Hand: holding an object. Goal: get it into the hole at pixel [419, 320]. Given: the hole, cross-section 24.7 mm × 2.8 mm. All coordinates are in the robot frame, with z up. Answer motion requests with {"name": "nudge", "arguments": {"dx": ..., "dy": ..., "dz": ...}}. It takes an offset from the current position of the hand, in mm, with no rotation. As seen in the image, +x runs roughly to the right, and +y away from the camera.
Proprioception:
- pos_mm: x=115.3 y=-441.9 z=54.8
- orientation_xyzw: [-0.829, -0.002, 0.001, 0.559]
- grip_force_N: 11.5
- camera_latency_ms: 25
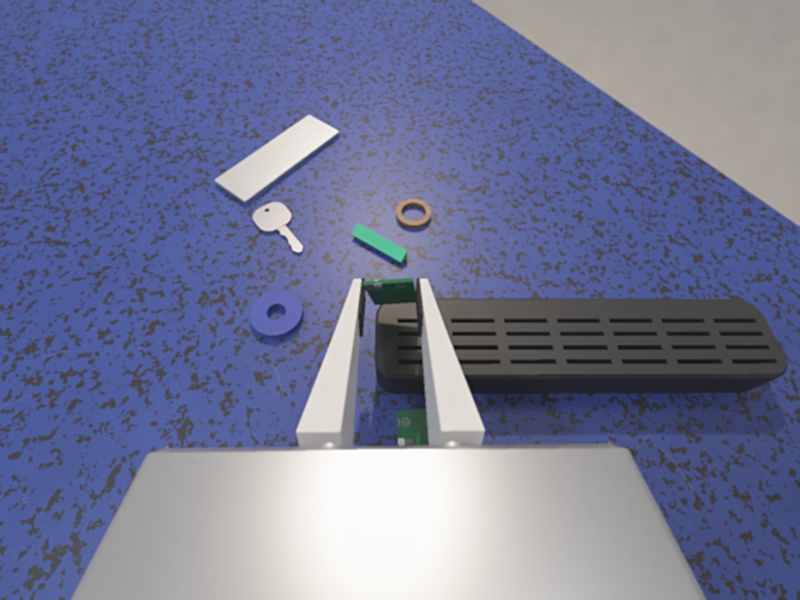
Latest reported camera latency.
25 ms
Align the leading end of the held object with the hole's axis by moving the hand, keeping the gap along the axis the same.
{"name": "nudge", "arguments": {"dx": 13.1, "dy": -5.9, "dz": 0.0}}
